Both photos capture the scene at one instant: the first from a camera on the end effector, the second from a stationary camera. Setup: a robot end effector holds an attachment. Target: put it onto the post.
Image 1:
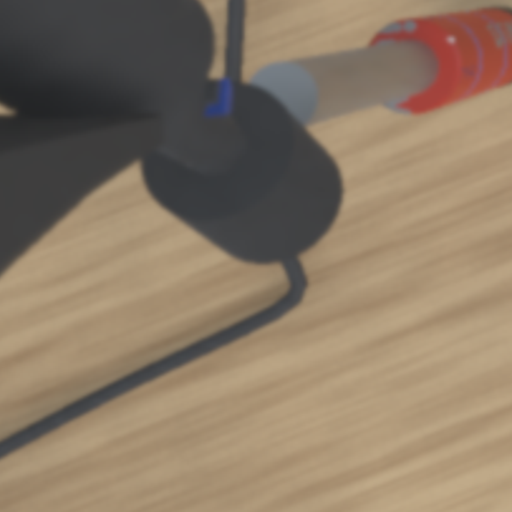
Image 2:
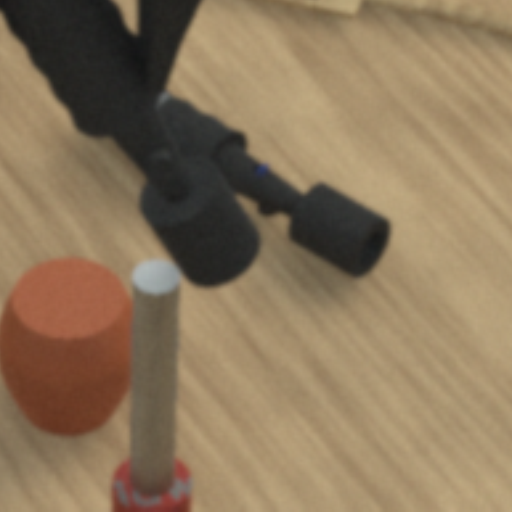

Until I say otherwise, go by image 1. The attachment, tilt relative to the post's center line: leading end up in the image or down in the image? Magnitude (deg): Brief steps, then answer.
Leading end at (275, 199)
50 mm back along its center line: (74, 24)
If it were straight, that would be at (38, 297)
The difference has a component of 251.8 px up in the image
At about 12.22 px/mm, that's 251.8 / 12.22 = 20.6 mm
Its back end leans asin(20.6 / 50) = 24° that way, so its leading end points down in the image
Answer: down, 24°
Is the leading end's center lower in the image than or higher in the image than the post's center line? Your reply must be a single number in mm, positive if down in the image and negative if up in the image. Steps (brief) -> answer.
Leading end at (275, 199), post at (281, 97)
Gap along the axis ≈ 3.3 mm
Pushed straight on, it lands at (286, 195)
Its miss has a component of 94.9 px down in the image
Scale that way ≈ 8.63 px/mm
Offset = 94.9 / 8.63 = 11.0 mm
Answer: 11.0
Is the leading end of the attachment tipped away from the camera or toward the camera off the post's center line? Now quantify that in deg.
away, 9°
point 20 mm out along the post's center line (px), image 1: (208, 114)
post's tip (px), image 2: (156, 276)
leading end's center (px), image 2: (221, 254)
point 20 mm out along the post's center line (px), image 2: (158, 191)
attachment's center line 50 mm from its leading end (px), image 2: (96, 67)
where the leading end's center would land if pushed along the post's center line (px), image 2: (221, 267)
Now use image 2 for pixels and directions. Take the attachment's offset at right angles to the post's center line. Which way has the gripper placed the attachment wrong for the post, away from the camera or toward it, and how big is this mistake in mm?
Away from the camera, 2.5 mm.
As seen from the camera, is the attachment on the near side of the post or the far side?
far
